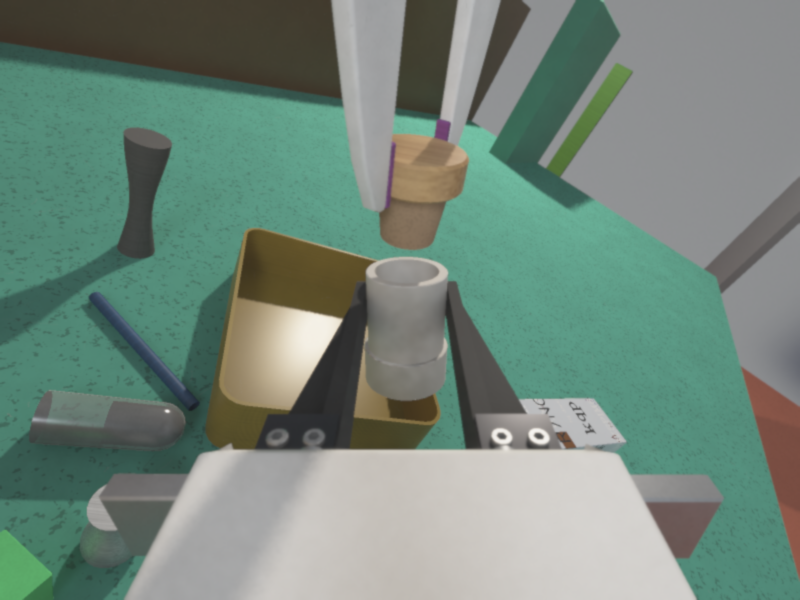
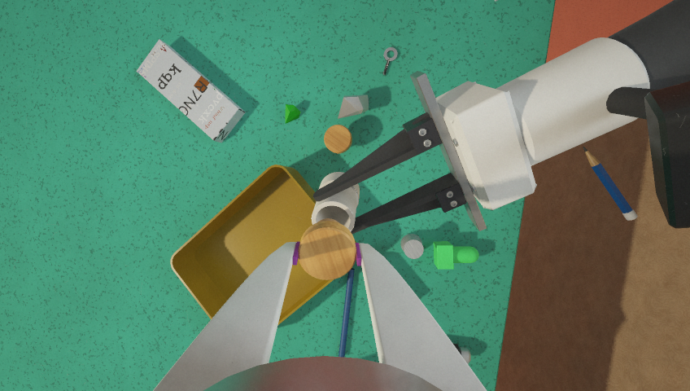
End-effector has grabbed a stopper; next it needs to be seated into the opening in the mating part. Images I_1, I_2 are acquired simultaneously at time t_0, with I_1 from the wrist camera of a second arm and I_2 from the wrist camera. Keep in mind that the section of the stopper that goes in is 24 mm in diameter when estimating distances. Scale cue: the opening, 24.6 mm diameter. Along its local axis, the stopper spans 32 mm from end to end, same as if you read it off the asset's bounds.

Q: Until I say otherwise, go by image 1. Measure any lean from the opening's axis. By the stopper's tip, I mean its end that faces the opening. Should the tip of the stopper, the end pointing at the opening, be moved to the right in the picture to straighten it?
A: Yes

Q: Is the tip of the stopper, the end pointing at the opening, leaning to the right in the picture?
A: No

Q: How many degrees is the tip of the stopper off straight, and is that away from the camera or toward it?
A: 12°, away from the camera

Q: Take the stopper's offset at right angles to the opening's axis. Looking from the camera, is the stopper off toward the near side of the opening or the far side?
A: Far side

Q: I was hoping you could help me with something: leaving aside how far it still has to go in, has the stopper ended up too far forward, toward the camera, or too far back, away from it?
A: back
